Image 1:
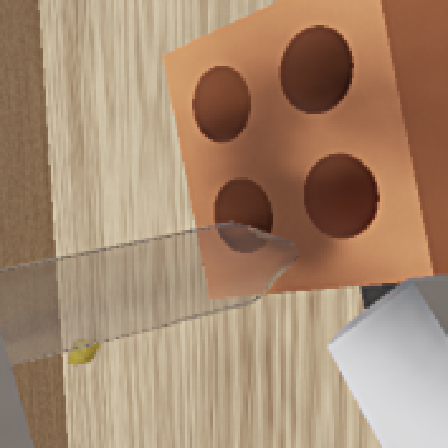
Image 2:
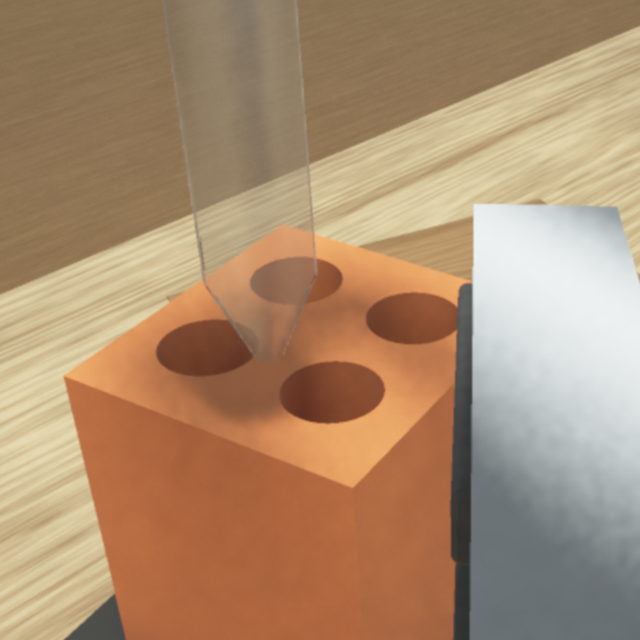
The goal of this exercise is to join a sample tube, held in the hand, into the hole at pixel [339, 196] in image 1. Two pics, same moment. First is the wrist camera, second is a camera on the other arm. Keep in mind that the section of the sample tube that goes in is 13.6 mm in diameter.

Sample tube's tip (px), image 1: [290, 251]
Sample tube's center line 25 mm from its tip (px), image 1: [173, 278]
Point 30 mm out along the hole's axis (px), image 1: [201, 224]
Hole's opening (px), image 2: [332, 391]
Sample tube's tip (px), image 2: [269, 356]
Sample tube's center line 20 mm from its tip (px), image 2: [254, 216]
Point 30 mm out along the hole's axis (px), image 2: [317, 190]
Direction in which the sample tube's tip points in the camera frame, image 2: [-0.04, 0.81, 0.59]
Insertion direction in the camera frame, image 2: [-0.04, 0.81, 0.59]
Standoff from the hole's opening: 8.7 mm
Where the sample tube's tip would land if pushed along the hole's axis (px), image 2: [275, 410]
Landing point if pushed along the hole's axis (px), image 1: [327, 242]

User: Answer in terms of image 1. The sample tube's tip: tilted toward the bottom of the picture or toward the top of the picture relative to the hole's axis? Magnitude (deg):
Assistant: 0°

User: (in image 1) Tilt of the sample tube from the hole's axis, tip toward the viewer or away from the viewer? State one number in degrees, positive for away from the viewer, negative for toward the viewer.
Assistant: 0

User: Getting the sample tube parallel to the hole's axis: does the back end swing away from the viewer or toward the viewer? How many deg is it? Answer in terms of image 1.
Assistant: 0°

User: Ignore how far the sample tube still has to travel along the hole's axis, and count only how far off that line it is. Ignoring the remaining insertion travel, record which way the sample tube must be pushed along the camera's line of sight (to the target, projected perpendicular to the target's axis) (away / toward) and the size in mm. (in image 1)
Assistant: Toward, 4.3 mm

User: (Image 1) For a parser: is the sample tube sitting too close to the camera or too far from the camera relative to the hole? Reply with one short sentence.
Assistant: It is too far from the camera.
